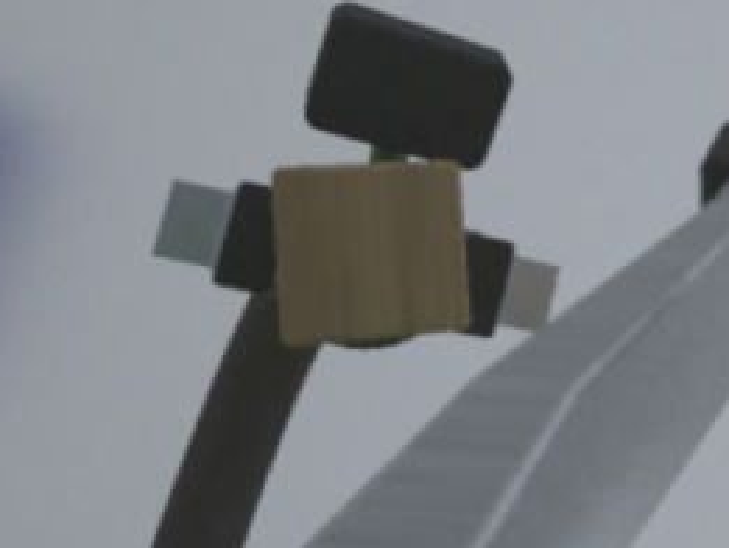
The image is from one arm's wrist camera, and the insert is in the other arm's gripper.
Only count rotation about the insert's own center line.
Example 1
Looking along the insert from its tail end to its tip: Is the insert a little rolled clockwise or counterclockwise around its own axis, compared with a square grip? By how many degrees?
17 degrees clockwise

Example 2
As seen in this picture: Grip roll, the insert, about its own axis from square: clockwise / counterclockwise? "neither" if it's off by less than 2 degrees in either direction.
Counterclockwise
